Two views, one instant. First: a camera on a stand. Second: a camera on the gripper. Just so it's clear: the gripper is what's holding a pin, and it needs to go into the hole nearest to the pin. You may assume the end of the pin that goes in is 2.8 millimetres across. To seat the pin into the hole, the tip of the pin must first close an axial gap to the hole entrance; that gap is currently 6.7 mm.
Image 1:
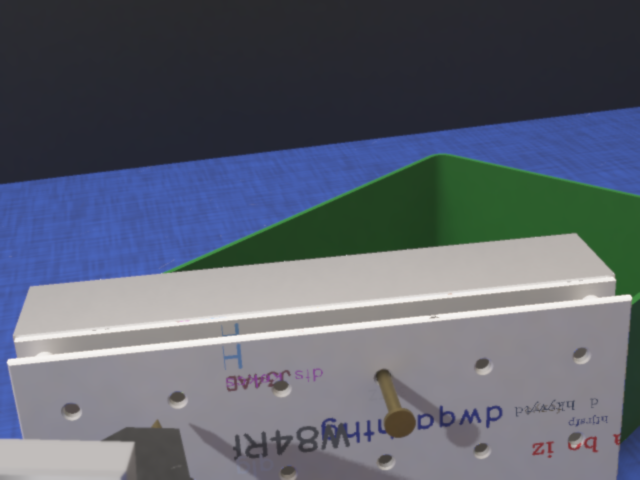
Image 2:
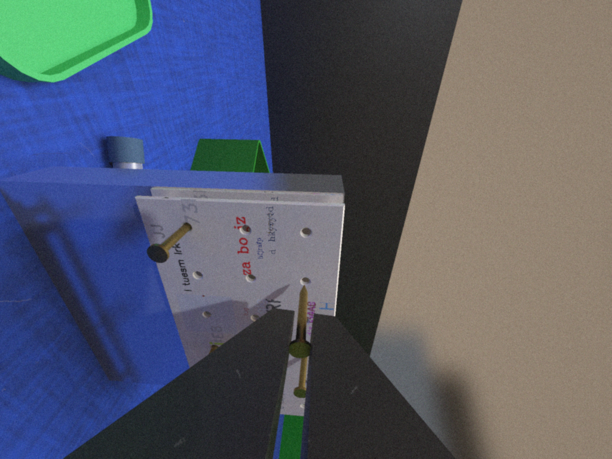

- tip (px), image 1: (157, 420)
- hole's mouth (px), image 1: (177, 399)
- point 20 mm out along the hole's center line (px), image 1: (176, 457)
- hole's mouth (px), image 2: (305, 281)
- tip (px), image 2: (304, 285)
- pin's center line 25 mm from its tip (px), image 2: (300, 346)
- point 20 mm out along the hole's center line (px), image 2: (300, 322)
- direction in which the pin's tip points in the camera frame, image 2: [0.04, -0.45, 0.89]
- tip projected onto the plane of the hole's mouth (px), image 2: (305, 273)
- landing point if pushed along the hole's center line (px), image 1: (158, 401)
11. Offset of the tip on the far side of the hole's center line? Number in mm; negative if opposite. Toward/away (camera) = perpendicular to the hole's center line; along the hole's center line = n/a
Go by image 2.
-4
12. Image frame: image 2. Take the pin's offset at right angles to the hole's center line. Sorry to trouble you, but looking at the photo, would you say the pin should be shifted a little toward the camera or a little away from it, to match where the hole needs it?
away
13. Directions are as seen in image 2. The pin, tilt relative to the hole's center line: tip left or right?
left
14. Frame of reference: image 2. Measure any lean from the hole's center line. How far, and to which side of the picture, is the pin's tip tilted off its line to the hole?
2° to the left
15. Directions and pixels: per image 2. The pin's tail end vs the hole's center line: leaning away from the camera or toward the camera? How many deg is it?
toward, 1°
